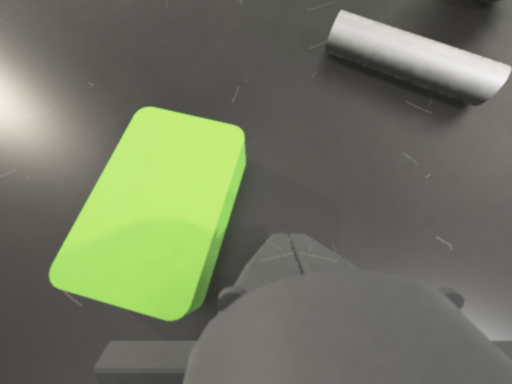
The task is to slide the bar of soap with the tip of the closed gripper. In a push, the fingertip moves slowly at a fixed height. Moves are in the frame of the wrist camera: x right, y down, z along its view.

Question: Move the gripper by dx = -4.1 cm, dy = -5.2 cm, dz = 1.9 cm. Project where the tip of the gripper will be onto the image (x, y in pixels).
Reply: (197, 126)

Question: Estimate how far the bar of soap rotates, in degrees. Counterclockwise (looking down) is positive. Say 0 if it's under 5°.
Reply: 34

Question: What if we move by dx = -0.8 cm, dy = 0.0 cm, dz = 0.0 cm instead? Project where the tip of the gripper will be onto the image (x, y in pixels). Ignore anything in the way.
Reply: (267, 243)

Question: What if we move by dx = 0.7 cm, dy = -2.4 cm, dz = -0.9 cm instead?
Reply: (310, 181)
